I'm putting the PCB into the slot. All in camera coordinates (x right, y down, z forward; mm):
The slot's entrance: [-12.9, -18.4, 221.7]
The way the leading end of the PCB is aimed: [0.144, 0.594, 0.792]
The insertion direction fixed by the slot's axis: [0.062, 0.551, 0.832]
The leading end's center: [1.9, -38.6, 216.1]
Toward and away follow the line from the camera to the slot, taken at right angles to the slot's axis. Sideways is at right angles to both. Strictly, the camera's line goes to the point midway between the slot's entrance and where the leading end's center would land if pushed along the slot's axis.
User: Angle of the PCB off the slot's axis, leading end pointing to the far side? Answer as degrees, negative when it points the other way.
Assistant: -4

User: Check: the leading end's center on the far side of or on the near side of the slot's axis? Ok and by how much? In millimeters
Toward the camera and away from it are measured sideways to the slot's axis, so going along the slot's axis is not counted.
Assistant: 12.0 mm to the far side

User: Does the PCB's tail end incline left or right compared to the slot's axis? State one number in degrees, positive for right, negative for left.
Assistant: -4

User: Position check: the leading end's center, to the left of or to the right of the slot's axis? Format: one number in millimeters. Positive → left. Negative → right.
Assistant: -17.2
